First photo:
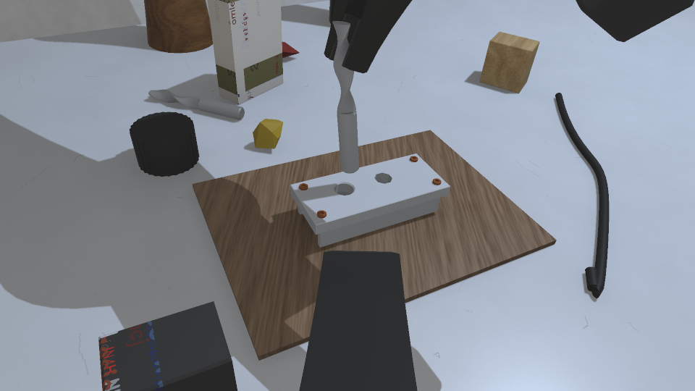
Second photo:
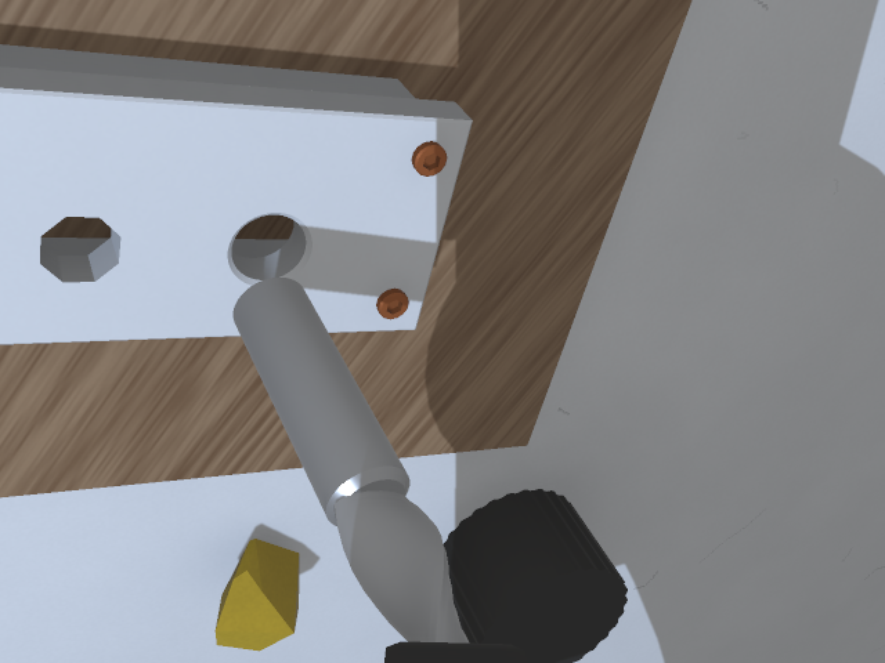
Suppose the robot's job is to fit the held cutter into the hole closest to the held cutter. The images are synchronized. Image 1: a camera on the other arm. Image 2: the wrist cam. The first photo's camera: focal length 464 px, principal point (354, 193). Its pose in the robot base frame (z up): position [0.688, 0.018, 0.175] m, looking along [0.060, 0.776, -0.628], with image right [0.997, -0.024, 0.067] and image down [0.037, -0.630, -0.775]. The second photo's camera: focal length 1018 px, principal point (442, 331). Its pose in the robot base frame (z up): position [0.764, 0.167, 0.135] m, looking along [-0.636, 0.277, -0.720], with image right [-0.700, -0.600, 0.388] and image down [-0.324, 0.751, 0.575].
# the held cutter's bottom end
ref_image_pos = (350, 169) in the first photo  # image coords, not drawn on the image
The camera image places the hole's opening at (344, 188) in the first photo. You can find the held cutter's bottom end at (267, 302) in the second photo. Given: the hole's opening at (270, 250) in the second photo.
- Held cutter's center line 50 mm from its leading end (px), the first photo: (344, 77)
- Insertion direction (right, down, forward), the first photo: [-0.07, 0.78, 0.63]
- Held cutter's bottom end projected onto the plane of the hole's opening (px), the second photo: (245, 256)

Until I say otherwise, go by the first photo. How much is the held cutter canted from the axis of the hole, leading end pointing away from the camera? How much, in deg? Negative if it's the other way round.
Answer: -3
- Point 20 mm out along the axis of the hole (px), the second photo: (315, 337)
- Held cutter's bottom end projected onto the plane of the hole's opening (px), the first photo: (348, 186)
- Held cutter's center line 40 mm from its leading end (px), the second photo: (397, 554)

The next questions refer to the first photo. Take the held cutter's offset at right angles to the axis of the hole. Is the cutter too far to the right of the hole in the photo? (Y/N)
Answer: Y

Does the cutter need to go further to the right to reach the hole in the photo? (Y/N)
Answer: N

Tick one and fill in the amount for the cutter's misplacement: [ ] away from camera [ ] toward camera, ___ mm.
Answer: Away from camera, 2.4 mm

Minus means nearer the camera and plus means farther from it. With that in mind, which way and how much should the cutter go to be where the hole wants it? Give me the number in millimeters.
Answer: -2.4 mm
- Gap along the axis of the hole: 11.0 mm

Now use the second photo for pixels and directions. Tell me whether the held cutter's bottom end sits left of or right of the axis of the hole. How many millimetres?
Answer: Left, 3.3 mm
